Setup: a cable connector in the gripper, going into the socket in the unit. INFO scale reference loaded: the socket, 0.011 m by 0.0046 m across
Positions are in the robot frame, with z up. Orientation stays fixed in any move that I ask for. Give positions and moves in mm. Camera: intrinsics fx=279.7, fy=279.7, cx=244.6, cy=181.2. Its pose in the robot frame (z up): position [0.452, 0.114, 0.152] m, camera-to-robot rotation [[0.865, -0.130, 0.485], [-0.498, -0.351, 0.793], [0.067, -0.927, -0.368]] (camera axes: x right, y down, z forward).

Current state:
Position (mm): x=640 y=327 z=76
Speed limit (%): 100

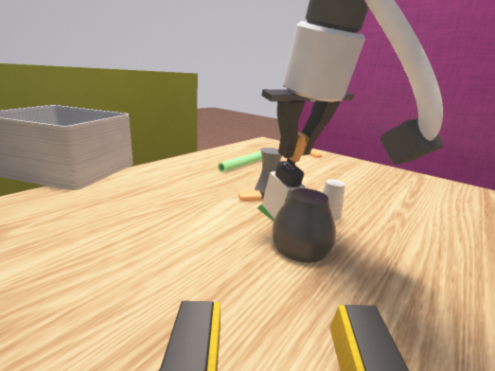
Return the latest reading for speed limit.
100%
